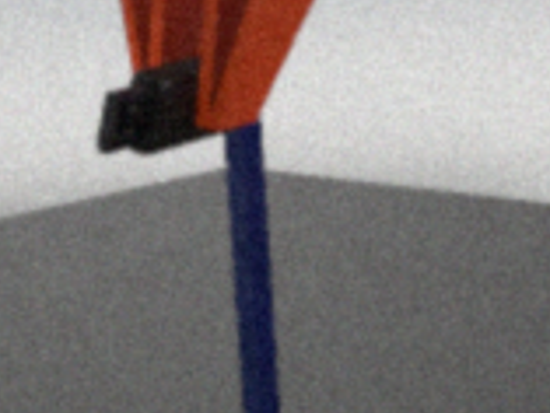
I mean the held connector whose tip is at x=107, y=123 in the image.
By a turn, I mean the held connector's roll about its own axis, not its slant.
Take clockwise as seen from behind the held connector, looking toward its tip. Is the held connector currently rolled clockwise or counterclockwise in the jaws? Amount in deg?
6° counterclockwise
